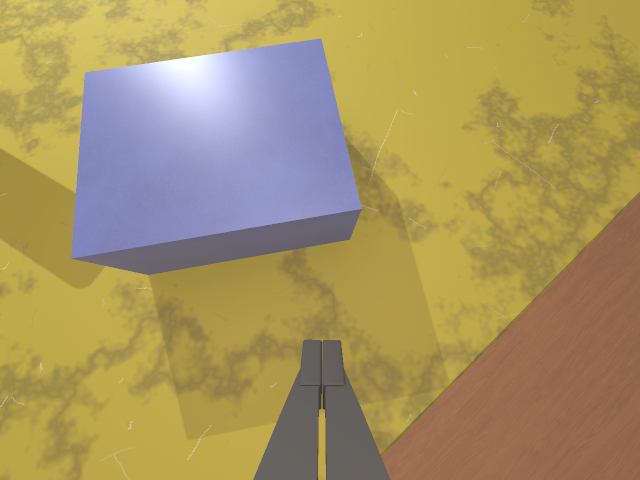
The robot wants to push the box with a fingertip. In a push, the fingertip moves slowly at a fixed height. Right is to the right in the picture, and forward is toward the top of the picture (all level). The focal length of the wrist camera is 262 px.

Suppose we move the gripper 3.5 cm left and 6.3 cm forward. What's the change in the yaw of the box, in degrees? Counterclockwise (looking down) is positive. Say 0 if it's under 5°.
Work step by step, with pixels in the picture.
The push goes from (322, 351) to (251, 211).
In the picture, it goes mostly up.
The center of mass is at (229, 163).
The push's line passes through the center of mass.
Pushing up, through the center of mass, slides it with almost no turn.
Answer: 0
